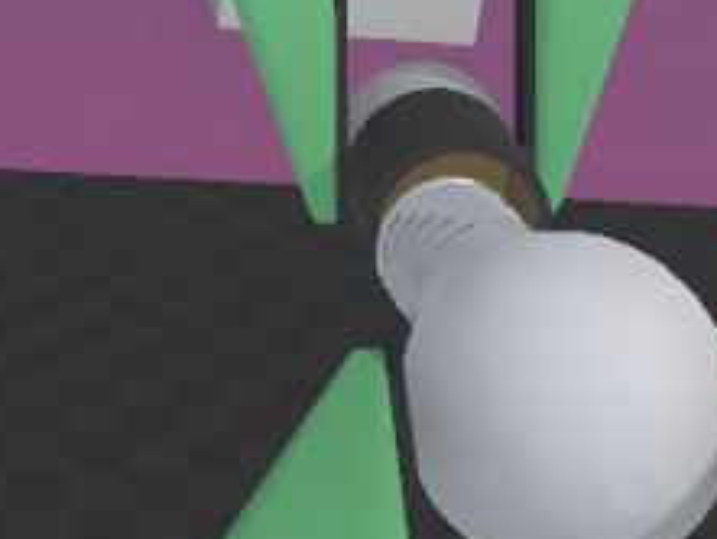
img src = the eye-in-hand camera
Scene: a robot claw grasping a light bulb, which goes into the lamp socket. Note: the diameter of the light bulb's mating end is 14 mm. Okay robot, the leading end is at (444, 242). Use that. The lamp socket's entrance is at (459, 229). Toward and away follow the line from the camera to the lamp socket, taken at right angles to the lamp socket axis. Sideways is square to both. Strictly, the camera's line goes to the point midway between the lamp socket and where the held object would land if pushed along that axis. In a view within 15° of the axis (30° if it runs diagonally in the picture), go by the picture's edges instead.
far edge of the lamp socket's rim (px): (488, 296)
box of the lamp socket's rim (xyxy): [379, 153, 538, 303]
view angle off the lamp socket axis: 26°
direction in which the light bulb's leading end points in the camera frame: [-0.22, -0.21, 0.95]
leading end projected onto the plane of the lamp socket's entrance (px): (438, 229)
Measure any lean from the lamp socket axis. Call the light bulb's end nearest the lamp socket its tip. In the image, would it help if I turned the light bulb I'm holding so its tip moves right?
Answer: Yes
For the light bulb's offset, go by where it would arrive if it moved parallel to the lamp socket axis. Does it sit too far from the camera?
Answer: No.
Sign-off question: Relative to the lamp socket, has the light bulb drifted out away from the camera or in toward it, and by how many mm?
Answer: In toward the camera, 0.9 mm
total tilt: 8°
